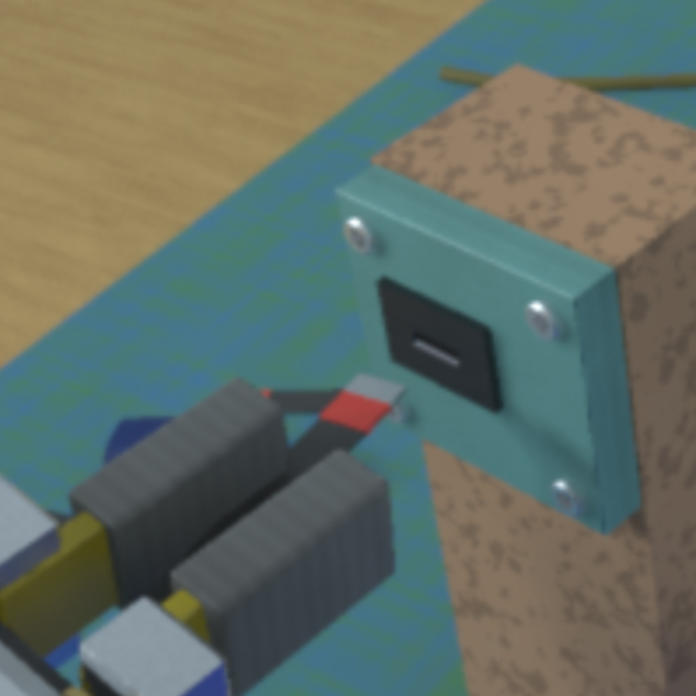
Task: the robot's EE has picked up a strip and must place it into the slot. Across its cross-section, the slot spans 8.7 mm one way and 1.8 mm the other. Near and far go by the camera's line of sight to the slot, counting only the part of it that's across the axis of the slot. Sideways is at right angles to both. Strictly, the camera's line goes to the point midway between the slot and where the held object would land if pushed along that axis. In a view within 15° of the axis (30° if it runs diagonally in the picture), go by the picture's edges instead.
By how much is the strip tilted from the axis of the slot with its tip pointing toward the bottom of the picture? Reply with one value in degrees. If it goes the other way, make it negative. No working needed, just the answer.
-8.0

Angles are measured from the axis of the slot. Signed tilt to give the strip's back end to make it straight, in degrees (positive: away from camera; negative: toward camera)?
+7.9°

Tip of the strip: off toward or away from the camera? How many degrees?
Away, 7.9°

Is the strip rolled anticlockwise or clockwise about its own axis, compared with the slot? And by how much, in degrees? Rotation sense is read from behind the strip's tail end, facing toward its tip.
Can't tell exactly from this view: probably between 21.0° clockwise and 8.0° anticlockwise. I'd look again from closer, or from another side.

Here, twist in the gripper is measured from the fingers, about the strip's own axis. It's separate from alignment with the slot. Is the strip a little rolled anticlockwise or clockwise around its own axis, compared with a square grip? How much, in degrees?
Hard to tell from this view: probably between 2.0° anticlockwise and 31.0° anticlockwise. A closer look or another angle would help.

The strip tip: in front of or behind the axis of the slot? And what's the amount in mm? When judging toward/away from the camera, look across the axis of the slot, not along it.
2 mm in front

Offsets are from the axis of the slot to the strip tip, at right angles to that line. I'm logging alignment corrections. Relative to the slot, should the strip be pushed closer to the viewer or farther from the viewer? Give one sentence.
It should be pushed farther from the viewer.

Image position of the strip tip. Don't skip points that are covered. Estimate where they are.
x=384, y=382

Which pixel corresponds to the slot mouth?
x=435, y=347

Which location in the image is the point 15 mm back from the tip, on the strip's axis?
x=320, y=448

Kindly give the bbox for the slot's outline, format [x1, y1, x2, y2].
[413, 332, 457, 363]

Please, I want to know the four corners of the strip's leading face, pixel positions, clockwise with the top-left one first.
x=360, y=373, x=406, y=386, x=407, y=392, x=361, y=379

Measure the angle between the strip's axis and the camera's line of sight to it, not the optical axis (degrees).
54.2

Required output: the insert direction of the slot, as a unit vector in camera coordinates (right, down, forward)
[0.63, -0.44, 0.64]

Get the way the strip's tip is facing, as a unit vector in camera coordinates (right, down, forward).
[0.46, -0.49, 0.74]

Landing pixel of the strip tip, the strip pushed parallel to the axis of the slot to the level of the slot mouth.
x=439, y=341

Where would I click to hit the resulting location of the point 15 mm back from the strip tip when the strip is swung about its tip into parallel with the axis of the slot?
x=304, y=441
